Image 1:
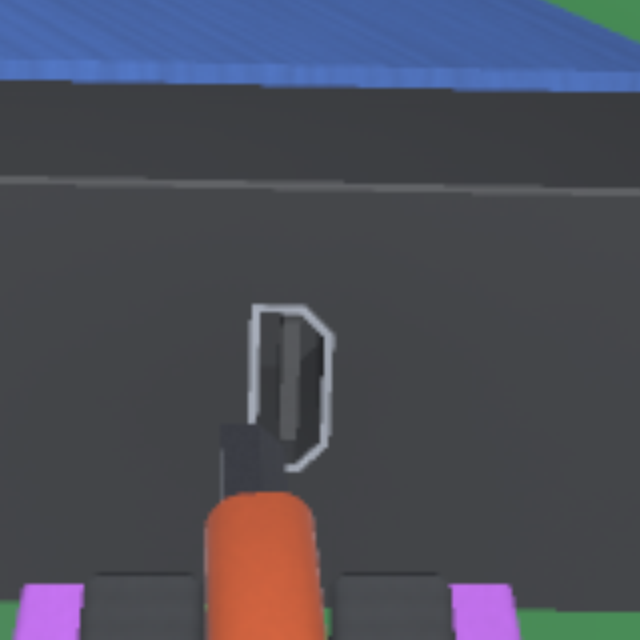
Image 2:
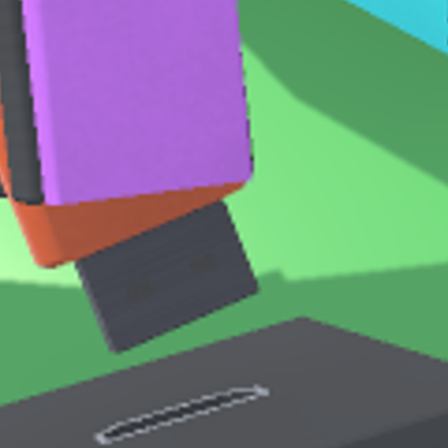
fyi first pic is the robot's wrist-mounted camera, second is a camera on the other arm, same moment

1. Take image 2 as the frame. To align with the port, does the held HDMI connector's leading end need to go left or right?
Left
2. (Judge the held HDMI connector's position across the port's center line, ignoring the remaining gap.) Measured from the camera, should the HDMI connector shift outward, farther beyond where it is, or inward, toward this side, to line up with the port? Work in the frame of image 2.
Outward
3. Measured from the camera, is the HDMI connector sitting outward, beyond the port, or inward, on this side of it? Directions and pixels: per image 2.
Inward
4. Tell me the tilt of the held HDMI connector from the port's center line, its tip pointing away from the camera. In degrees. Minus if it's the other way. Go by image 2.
-2
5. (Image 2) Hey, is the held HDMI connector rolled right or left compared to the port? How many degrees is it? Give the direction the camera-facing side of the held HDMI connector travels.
Right, 2°
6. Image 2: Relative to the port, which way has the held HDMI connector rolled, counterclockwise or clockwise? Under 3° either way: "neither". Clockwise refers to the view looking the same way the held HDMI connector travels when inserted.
neither
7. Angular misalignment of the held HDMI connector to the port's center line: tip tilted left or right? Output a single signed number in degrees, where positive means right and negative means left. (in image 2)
+8
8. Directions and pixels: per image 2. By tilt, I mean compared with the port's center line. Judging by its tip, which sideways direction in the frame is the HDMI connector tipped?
Right
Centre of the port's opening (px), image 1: (290, 389)
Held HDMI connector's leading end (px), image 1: (252, 508)
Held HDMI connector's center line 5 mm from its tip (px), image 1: (256, 568)
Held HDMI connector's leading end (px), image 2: (183, 322)
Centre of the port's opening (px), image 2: (179, 413)
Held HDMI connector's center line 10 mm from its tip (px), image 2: (140, 217)
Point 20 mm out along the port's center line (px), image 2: (123, 197)
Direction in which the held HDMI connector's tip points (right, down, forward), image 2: [0.37, 0.92, 0.09]
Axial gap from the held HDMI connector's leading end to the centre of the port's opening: 8 mm
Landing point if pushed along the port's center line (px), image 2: (206, 411)
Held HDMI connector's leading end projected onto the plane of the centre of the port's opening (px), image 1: (254, 408)
